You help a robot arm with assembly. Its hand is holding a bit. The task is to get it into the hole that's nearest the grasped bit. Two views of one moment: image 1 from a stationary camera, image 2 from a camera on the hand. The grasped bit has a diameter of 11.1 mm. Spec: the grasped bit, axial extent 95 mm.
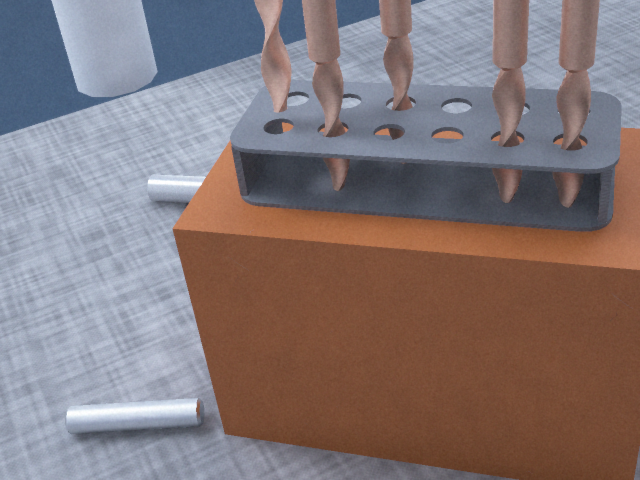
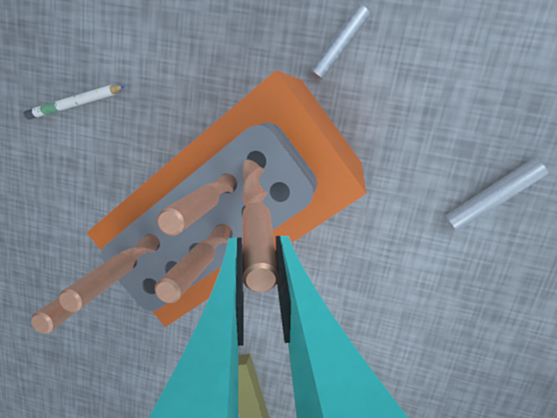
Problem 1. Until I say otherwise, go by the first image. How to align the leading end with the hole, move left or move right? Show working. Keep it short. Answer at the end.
Leading end at (280, 109), hole at (278, 126)
Gap along the axis ≈ 6.3 mm
Pushed straight in, it lands at (282, 124)
Its miss has a component of 4.4 px right
Scale that way ≈ 2.69 px/mm
Offset = 4.4 / 2.69 = 1.6 mm
Answer: Left
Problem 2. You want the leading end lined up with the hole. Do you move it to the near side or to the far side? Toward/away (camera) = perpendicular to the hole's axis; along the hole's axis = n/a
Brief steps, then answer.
The first image: leading end at (280, 109), hole at (278, 126)
The second image: leading end at (253, 166), hole at (256, 161)
Let g be the gap along the axis, d the offset away from the first image's camera, and s the offset to the right in the first image
s ≈ 1.6 mm
In the first image it looks 5.9 mm out along the axis: 0.87 g + 0.5 d = 5.9
In the second image it looks 1.5 mm across the axis (down is positive): 0.89 d + 0.45 s = 1.5
Solving: g = 6.3 mm, d = 0.9 mm
Answer: Near side
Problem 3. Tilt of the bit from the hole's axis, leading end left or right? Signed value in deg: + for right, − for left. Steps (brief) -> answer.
Leading end at (280, 109)
30 mm back along its center line: (271, 26)
If it were straight, that would be at (269, 33)
The difference has a component of 3.4 px right
At about 2.84 px/mm, that's 3.4 / 2.84 = 1.2 mm
Its back end leans asin(1.2 / 30) = 2° that way, so its leading end points left
Answer: -2
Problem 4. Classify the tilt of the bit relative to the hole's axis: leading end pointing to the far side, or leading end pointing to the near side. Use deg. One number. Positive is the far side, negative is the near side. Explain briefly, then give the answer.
If it were straight, the bit would be seen about 61° from end-on
It's seen about 80° from end-on
Its back end leans 80 - 61 = 19° to the far side, so its leading end points to the near side
Answer: -19
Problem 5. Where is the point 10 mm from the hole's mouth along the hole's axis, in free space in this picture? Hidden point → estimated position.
(275, 102)
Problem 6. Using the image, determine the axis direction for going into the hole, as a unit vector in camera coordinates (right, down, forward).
[0.10, 0.79, 0.60]
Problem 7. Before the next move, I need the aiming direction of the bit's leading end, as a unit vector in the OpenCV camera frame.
[0.09, 0.95, 0.31]
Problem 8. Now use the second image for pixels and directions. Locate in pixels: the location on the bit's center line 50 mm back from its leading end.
(256, 211)
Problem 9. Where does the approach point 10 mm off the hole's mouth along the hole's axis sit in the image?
(251, 164)
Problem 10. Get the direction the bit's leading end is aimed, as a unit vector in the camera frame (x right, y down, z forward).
[-0.08, -0.45, 0.89]
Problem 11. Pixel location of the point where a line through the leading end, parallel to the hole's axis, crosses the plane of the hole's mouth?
(255, 164)
